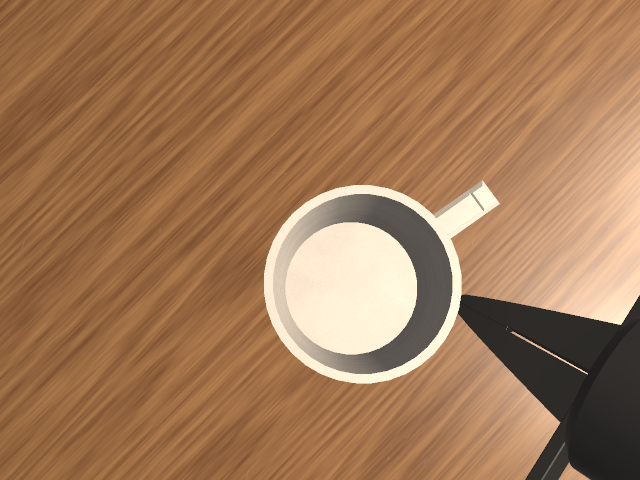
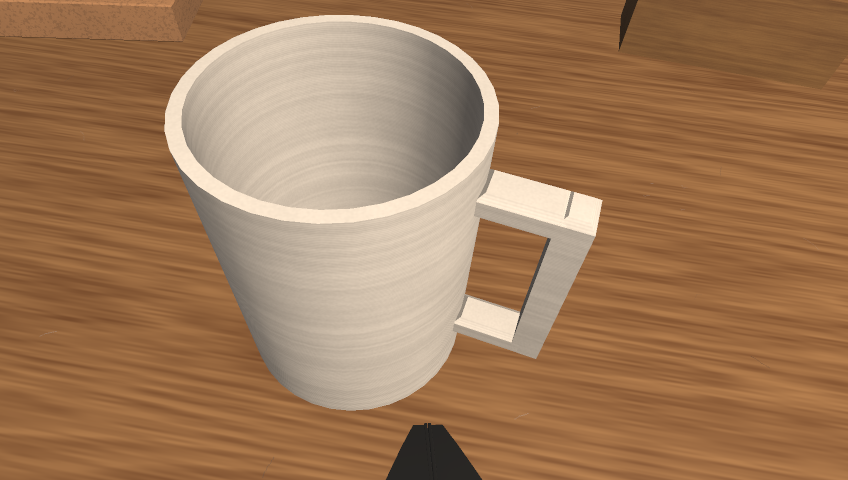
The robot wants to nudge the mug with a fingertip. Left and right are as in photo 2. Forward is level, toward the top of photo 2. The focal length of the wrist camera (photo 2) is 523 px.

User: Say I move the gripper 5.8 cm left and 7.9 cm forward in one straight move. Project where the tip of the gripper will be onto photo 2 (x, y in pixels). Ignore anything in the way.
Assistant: (279, 226)

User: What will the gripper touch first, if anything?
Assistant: The mug

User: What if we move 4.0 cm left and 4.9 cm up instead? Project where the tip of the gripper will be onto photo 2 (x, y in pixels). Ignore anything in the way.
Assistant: (263, 358)
